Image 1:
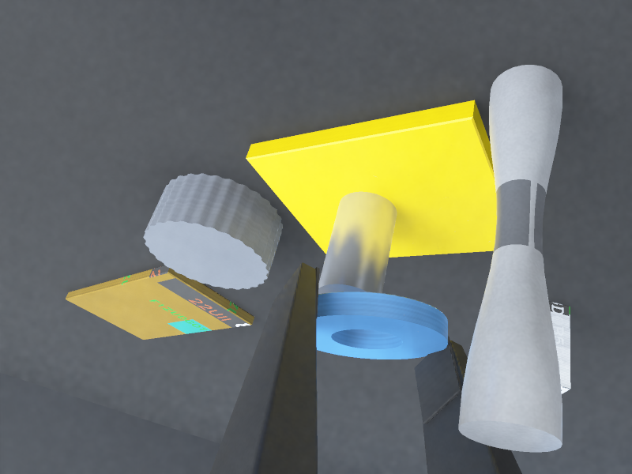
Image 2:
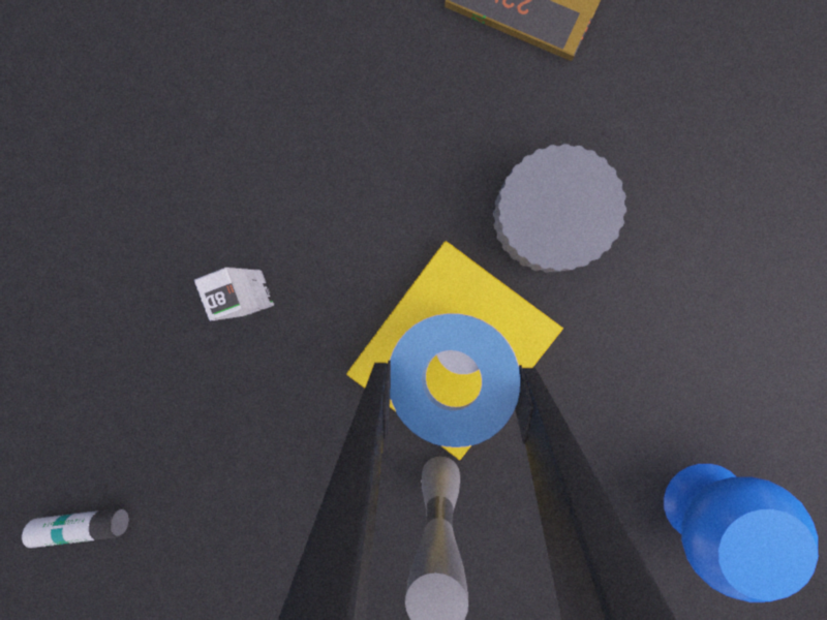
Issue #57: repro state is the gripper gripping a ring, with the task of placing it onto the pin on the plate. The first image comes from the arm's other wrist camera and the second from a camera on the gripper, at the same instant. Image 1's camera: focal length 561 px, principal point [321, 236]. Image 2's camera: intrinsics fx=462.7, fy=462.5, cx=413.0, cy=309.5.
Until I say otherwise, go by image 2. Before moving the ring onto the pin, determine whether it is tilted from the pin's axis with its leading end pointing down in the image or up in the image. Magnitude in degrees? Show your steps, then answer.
Leading end at [454, 377]
10 mm back along its center line: [450, 381]
If it were straight, that would be at [454, 383]
The difference has a component of 1.3 px up in the image
At about 2.67 px/mm, that's 1.3 / 2.67 = 0.5 mm
Its back end leans asin(0.5 / 10) = 3° that way, so its leading end points down in the image
Answer: Down, 3 degrees
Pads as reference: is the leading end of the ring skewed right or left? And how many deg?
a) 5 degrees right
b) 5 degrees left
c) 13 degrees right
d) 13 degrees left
c
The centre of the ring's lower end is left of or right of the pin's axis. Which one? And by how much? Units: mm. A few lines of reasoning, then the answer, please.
Leading end at [454, 377], pin at [463, 347]
Gap along the axis ≈ 8.8 mm
Pushed straight on, it lands at [453, 373]
Its miss has a component of 9.3 px left
Scale that way ≈ 2.45 px/mm
Offset = 9.3 / 2.45 = 3.8 mm
Answer: Left, 3.8 mm
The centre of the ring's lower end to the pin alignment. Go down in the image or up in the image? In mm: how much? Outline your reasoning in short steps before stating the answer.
Leading end at [454, 377], pin at [463, 347]
Gap along the axis ≈ 8.8 mm
Pushed straight on, it lands at [453, 373]
Its miss has a component of 26.5 px down in the image
Scale that way ≈ 2.42 px/mm
Offset = 26.5 / 2.42 = 11.0 mm
Answer: Up, 11.0 mm
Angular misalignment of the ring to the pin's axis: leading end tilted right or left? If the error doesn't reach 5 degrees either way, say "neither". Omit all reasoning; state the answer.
Right
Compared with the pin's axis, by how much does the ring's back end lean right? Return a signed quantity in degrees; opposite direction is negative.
-9
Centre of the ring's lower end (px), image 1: [368, 318]
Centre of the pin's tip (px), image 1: [347, 300]
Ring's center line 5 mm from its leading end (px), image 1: [367, 333]
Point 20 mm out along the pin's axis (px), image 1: [335, 354]
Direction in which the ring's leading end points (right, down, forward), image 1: [0.10, -0.90, 0.43]
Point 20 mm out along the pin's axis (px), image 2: [465, 354]
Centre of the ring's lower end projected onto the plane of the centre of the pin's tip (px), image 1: [372, 294]
